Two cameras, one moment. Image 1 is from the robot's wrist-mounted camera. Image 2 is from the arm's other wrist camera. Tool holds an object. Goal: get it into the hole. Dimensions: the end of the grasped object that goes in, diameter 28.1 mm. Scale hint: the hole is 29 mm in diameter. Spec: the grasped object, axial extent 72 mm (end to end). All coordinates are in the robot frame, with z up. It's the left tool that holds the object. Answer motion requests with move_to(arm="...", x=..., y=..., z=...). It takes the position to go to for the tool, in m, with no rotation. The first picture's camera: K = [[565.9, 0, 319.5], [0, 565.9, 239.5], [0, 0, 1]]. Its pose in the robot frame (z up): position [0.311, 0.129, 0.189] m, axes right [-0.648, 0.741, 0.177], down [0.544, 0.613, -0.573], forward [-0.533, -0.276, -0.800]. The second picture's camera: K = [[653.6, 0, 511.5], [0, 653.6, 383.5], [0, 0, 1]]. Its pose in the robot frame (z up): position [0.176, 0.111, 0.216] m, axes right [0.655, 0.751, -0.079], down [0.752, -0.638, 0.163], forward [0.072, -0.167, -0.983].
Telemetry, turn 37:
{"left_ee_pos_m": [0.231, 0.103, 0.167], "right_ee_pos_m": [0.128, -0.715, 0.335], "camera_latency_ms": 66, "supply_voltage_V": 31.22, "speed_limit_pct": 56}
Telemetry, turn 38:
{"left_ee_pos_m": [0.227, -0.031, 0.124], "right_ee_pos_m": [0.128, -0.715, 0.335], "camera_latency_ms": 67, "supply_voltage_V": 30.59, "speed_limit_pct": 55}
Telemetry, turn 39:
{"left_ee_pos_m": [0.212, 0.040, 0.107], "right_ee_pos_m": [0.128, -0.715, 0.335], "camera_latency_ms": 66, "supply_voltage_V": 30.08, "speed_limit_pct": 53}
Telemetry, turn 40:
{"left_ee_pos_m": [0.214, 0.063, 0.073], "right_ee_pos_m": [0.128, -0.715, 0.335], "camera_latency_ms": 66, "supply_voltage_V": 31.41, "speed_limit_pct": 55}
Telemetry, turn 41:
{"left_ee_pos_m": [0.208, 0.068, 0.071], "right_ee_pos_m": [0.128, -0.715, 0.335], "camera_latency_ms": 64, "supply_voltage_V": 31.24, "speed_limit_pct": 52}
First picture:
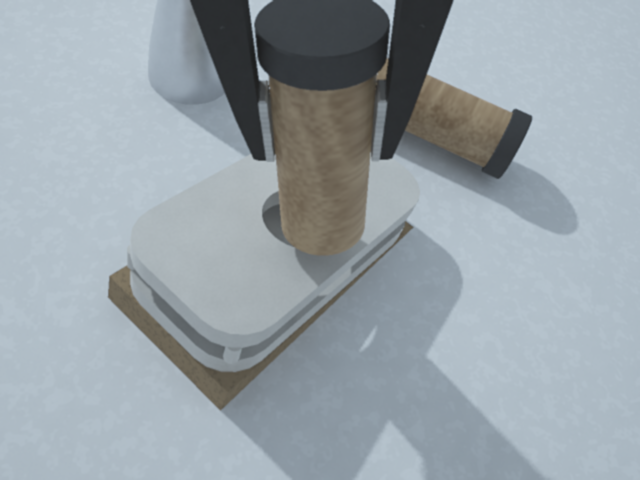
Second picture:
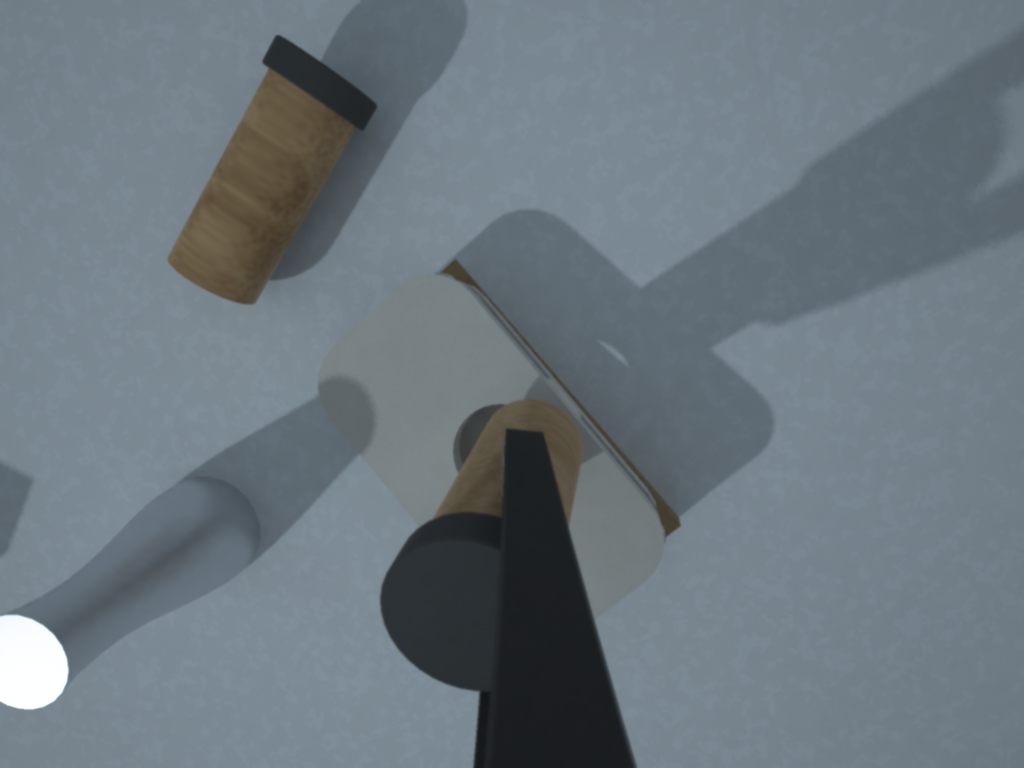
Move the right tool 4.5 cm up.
move_to(arm="right", x=0.128, y=-0.715, z=0.380)
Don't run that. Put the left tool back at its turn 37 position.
move_to(arm="left", x=0.231, y=0.103, z=0.167)
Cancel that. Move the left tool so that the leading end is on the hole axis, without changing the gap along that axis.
move_to(arm="left", x=0.204, y=0.058, z=0.071)
